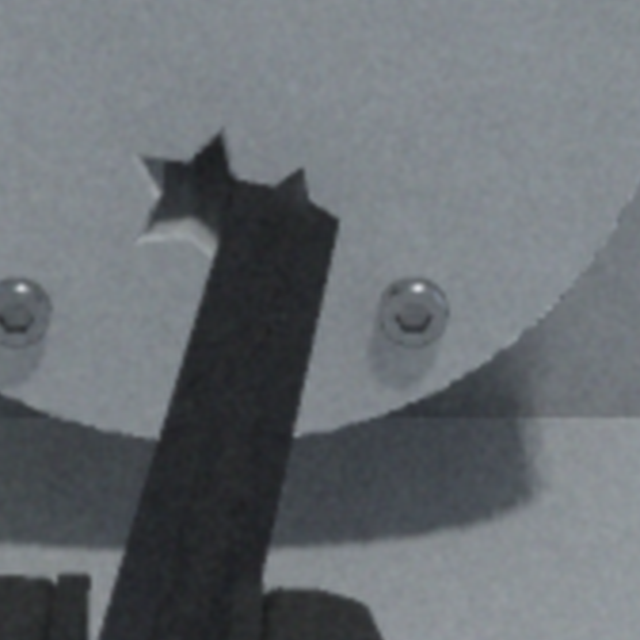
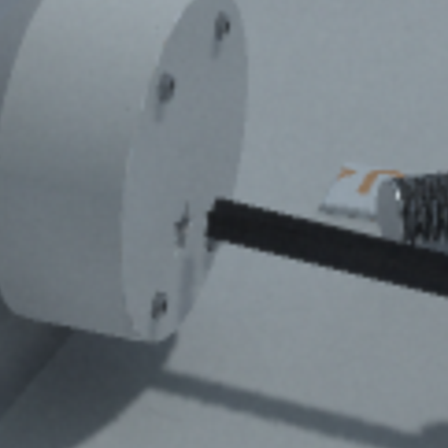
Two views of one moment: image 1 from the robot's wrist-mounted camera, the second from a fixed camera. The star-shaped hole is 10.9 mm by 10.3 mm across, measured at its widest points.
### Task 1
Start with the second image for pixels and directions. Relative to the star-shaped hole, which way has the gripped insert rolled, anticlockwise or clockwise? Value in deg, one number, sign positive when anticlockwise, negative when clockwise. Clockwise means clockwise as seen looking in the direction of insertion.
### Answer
-3

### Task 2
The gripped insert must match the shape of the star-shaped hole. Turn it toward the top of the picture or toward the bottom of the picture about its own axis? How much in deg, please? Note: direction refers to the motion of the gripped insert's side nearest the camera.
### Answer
3° down

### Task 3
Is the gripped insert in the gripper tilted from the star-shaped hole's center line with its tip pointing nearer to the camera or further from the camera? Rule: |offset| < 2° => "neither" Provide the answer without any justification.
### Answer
Further

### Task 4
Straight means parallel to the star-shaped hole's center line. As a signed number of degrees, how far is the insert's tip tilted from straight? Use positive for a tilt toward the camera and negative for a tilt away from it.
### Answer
-4°

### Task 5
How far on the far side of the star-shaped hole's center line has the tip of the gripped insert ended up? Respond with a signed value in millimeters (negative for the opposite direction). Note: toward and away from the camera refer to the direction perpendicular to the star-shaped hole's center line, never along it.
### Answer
5.7

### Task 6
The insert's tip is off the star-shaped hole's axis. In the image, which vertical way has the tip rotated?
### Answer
Up

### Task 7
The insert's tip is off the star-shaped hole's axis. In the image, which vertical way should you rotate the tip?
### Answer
Down

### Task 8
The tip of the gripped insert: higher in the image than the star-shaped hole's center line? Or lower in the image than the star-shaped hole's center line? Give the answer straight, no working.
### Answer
Higher

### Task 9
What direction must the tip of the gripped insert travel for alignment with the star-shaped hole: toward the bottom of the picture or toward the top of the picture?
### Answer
Down
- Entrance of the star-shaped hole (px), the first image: (199, 199)
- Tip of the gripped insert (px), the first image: (282, 214)
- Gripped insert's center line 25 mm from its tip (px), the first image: (242, 368)
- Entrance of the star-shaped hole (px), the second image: (183, 230)
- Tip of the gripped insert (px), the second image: (212, 218)
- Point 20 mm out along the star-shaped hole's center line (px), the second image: (277, 249)
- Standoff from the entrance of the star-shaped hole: 3.8 mm
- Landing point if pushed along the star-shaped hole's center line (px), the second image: (194, 215)
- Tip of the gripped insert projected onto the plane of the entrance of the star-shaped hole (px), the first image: (283, 194)
